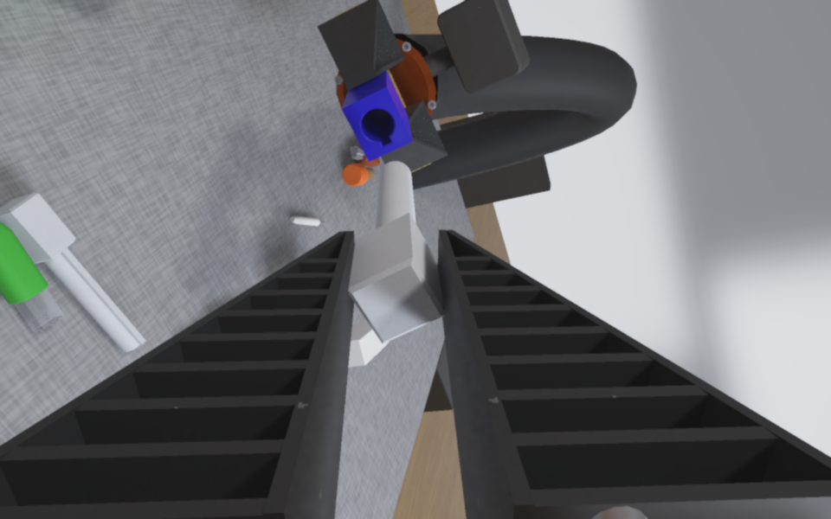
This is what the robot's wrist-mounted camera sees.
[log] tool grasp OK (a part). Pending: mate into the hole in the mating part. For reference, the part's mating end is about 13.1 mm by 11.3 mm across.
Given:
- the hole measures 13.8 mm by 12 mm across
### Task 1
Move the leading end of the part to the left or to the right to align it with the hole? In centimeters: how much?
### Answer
0.59 cm left
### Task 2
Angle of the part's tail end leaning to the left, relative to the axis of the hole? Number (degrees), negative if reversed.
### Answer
+1
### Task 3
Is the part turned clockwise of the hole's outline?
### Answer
No.
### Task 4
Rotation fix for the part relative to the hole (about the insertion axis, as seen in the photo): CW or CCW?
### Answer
CW
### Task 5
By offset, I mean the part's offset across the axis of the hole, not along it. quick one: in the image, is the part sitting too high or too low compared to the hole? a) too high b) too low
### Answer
b
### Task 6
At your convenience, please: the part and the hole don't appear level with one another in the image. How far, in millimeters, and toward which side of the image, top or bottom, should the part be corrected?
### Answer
Toward the top, 15.0 mm
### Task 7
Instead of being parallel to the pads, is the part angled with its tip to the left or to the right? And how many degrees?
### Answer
0°
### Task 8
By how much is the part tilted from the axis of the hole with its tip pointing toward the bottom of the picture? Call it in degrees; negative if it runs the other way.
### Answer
0
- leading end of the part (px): (395, 176)
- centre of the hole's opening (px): (377, 125)
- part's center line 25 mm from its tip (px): (395, 201)
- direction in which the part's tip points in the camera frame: [-0.04, -0.44, 0.90]
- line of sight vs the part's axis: 18°
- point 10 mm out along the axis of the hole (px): (377, 132)
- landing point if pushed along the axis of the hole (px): (394, 165)
